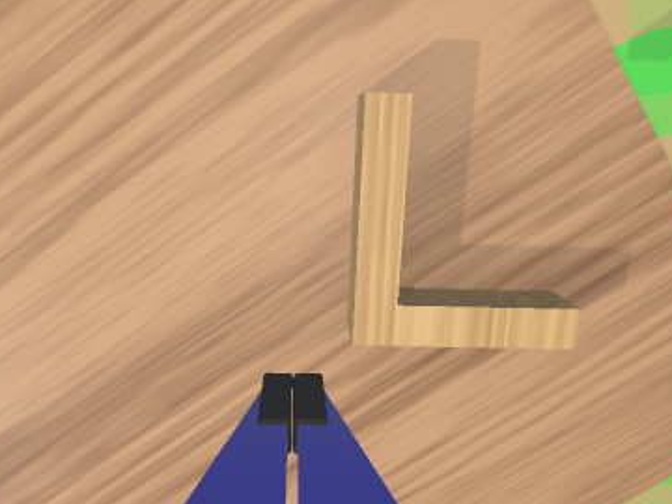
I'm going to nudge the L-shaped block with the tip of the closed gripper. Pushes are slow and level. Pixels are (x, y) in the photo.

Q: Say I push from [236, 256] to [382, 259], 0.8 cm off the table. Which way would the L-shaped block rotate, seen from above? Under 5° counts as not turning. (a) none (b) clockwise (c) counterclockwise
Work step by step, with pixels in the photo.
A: In the photo, it goes mostly right.
The center of mass is at [420, 263].
The push's line passes through the center of mass.
Pushing right, through the center of mass, slides it with almost no turn.
Answer: a
